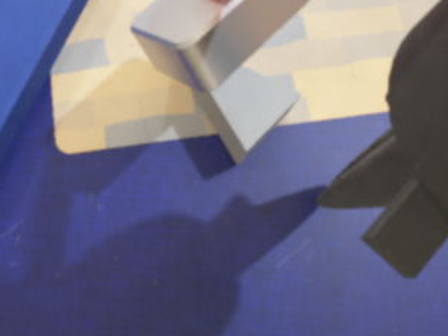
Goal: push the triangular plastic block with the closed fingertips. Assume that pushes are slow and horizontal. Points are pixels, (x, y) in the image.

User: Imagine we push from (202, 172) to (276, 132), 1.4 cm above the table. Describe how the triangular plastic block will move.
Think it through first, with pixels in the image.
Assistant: In the image, it goes mostly right.
The center of mass is at (235, 102).
The push's line passes below the center of mass.
Pushing right, below the center of mass, turns it counterclockwise.
Answer: It slides, and turns counterclockwise by about 50° (seen from above).
